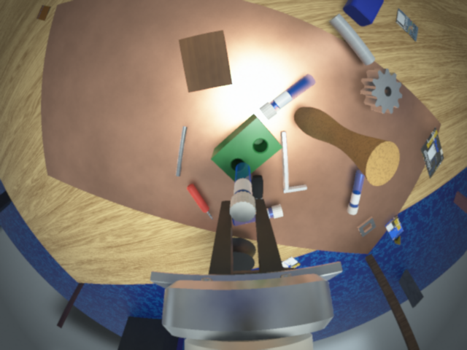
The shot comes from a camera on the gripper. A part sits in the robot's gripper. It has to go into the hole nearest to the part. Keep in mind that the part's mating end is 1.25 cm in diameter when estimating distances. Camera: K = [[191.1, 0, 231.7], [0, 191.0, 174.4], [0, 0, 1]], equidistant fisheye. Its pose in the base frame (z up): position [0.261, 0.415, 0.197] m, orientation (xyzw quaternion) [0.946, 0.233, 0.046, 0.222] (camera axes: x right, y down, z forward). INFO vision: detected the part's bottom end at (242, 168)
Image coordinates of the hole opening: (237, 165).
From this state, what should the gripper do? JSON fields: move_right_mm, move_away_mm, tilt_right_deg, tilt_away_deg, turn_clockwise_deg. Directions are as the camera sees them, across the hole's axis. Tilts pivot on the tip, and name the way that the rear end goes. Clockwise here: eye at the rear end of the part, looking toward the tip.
{"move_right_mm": -4.7, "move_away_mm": 1.6, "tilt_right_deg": 2, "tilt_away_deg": 0, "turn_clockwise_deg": 0}
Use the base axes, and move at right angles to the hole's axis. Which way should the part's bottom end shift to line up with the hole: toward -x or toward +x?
-x
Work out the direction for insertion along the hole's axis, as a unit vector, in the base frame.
[0.00, 0.00, -1.00]
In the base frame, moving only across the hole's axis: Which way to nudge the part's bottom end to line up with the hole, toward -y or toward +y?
-y
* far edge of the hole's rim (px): (238, 171)
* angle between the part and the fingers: 21°
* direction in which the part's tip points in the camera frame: [0.05, -0.44, 0.90]
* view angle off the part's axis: 24°
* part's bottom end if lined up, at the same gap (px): (237, 170)
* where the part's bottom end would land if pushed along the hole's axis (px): (242, 163)
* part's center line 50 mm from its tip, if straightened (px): (245, 200)
